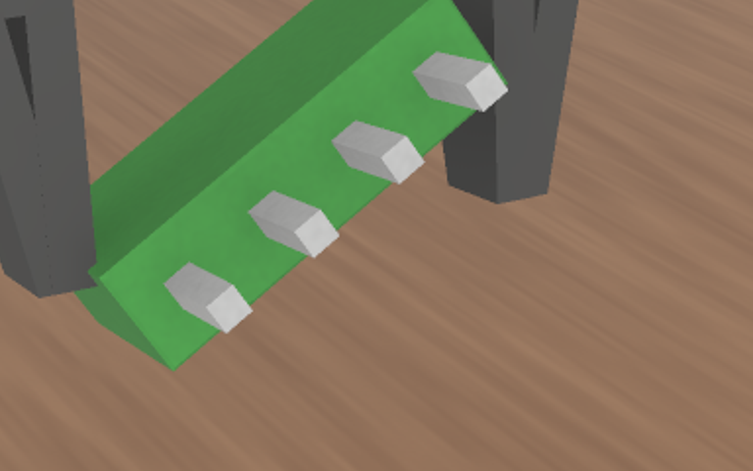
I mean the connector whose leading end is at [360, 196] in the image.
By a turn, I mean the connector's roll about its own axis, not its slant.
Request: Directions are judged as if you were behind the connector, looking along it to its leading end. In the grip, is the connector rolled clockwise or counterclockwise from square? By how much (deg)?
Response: clockwise, 30°
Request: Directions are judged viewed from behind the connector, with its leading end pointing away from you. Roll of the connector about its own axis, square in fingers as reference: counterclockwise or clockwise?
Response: clockwise
